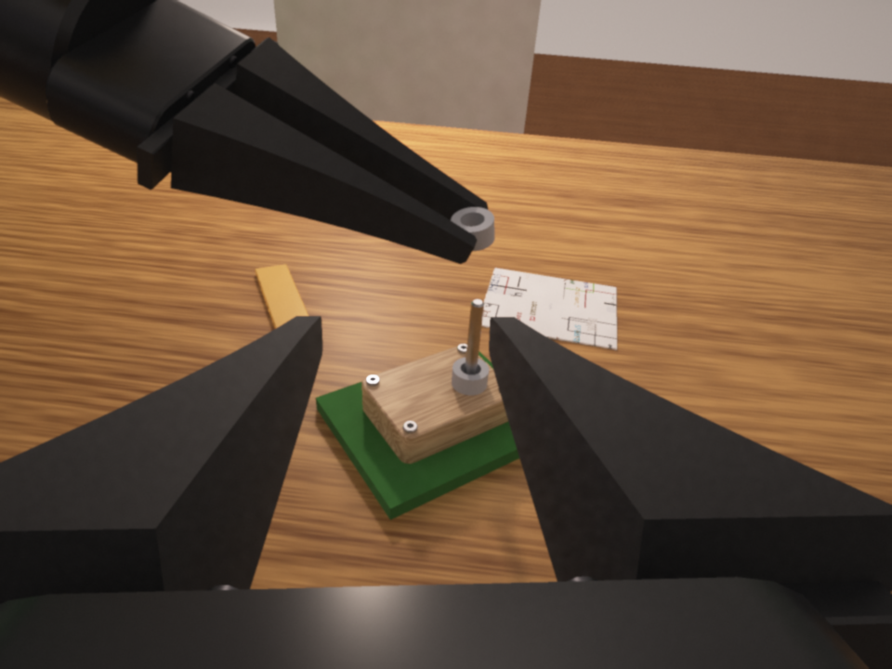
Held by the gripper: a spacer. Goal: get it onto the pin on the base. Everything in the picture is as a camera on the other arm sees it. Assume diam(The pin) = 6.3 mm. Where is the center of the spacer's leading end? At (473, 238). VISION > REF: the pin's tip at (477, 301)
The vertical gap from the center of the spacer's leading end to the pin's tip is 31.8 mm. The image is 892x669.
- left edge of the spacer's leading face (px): (452, 239)
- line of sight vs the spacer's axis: 54°
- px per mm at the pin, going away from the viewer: 1.2
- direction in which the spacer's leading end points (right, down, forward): [0.09, 0.71, 0.70]
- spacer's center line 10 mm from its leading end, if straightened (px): (475, 218)
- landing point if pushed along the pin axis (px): (468, 299)
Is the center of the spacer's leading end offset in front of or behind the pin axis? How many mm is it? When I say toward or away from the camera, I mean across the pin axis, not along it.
behind, 1.1 mm
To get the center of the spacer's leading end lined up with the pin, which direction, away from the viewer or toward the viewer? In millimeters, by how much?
toward, 1.1 mm
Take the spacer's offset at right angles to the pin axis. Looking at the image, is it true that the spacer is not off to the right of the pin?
Yes
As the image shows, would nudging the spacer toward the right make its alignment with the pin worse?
No
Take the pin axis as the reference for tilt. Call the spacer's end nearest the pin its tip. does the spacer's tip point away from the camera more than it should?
yes
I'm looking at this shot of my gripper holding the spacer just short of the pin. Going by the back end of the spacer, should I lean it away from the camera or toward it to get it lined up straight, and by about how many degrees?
Away from the camera, 9°
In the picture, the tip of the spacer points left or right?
right
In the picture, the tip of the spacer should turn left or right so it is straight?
left
